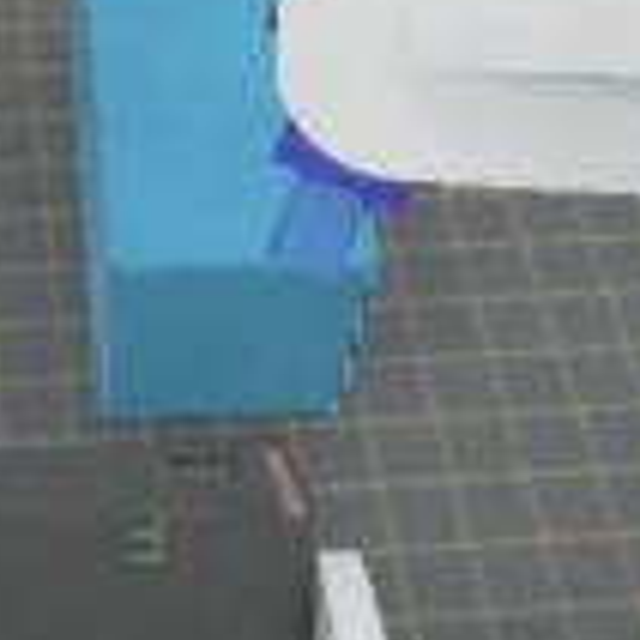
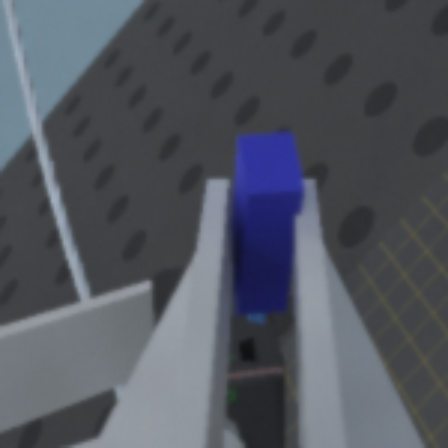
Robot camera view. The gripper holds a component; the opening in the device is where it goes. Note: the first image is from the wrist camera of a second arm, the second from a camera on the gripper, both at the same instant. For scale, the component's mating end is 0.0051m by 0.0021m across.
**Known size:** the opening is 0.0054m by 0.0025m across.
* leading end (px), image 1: (302, 268)
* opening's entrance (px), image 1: (202, 461)
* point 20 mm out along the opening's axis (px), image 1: (205, 148)
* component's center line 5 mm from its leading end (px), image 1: (332, 195)
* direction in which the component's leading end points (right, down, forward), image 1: [-0.37, 0.93, 0.08]
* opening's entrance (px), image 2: (247, 350)
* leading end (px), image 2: (254, 308)
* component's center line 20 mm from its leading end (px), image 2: (264, 218)
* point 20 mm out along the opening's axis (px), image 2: (244, 234)
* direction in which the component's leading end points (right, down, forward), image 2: [-0.07, 0.71, 0.70]
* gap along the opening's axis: 12.4 mm
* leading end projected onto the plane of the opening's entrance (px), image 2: (255, 380)
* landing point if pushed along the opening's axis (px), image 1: (299, 461)
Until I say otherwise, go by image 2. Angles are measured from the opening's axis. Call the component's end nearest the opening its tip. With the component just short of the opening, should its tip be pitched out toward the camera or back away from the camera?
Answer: Out toward the camera
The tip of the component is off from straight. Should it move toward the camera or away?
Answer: toward
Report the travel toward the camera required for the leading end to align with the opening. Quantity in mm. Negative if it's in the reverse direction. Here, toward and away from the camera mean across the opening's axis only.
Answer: -6.2
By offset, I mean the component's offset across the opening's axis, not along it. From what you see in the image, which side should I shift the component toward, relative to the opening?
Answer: The left
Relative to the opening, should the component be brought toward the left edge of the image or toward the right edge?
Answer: It should be brought toward the left edge.
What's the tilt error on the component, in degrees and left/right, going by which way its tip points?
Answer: 4° left
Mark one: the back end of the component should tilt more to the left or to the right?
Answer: left
